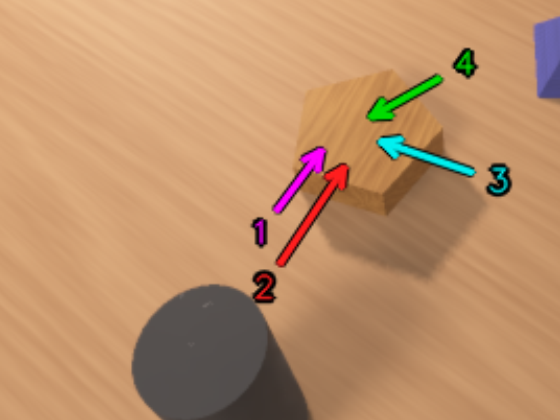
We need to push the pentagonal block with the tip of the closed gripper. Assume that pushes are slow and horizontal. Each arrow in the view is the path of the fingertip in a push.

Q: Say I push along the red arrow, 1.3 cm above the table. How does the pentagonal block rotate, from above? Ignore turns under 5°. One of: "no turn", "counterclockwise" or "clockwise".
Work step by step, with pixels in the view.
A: The push goes from (280, 263) to (343, 167).
In the view, it goes mostly up.
The center of mass is at (365, 139).
The push's line passes through the center of mass.
Pushing up, through the center of mass, slides it with almost no turn.
Answer: no turn
